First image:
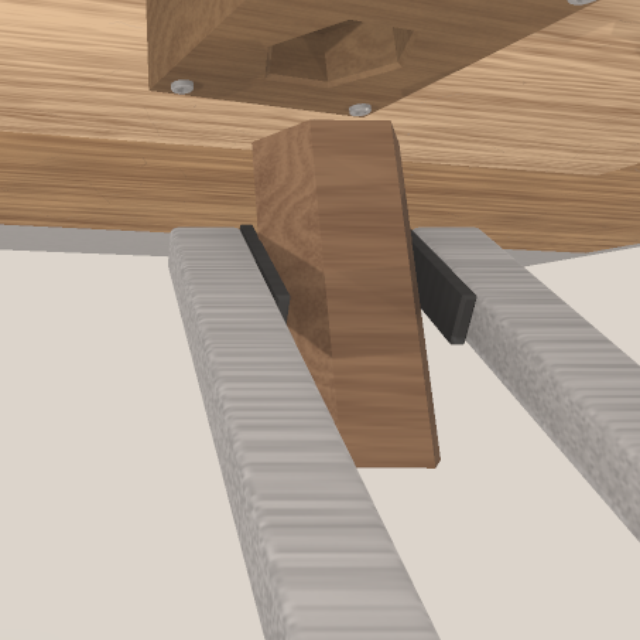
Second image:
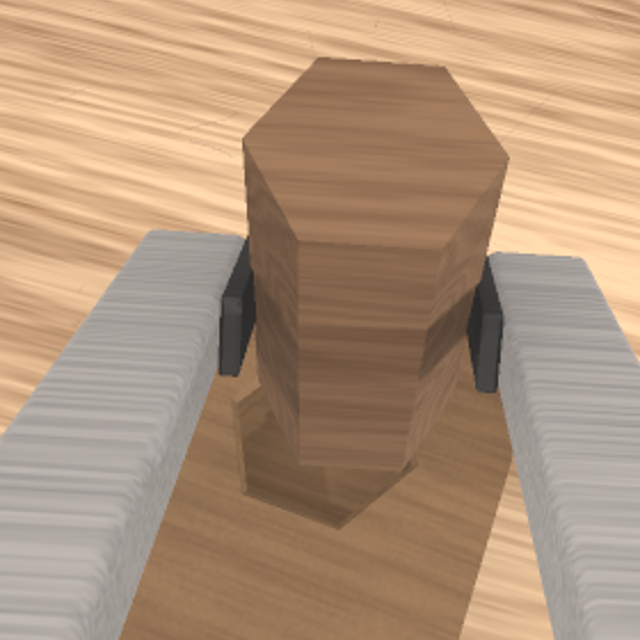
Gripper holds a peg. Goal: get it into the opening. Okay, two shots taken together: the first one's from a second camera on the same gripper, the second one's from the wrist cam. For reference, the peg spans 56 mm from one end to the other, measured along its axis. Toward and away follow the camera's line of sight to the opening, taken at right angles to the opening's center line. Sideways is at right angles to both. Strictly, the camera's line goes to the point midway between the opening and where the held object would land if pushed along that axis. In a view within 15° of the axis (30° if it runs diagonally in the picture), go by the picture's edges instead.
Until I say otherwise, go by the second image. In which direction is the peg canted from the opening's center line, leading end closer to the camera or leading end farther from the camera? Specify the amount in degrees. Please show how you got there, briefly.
If it were straight, the peg would be seen about 26° from end-on
It's seen about 26° from end-on
Its tail end leans 26 - 26 = 0°
=> 0°

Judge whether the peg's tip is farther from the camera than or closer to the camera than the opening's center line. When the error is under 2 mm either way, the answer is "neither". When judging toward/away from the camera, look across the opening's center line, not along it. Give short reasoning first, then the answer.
The second image: leading end at x=355, y=386, opening at x=323, y=430
The first image: leading end at x=325, y=142, opening at x=337, y=57
Let g be the gap along the axis, d the offset away from the second image's camera, and s the offset to the right in the second image
s ≈ 4.6 mm
In the second image it looks 6.1 mm out along the axis: 0.41 g + 0.91 d - 0.03 s = 6.1
In the first image it looks 15.5 mm out along the axis: 0.92 g + 0.38 d - 0.15 s = 15.5
Solving: g = 18.1 mm, d = -1.3 mm
=> neither

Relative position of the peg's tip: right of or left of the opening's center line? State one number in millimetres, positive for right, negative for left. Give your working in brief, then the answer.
Leading end at x=355, y=386, opening at x=323, y=430
Gap along the axis ≈ 18.2 mm
Pushed straight in, it lands at x=352, y=439
Its miss has a component of 29.4 px right
Scale that way ≈ 6.43 px/mm
Offset = 29.4 / 6.43 = 4.6 mm
=> +4.6

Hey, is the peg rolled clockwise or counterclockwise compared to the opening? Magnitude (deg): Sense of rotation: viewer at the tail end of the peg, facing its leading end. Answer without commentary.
17° counterclockwise

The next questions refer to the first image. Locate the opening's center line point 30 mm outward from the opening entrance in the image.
x=354, y=204

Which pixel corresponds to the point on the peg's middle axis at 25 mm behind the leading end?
x=338, y=275

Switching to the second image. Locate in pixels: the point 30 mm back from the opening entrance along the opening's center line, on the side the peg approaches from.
x=325, y=337

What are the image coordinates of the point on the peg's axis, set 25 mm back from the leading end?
x=363, y=297

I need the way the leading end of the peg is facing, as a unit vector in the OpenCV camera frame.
[-0.06, 0.62, 0.78]

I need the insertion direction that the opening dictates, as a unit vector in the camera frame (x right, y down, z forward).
[-0.05, 0.63, 0.78]

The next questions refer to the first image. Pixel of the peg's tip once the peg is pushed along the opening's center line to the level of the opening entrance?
x=316, y=54

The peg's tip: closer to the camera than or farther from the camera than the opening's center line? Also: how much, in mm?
2.8 mm closer

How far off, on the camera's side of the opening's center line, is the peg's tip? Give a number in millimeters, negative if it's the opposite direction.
+2.8
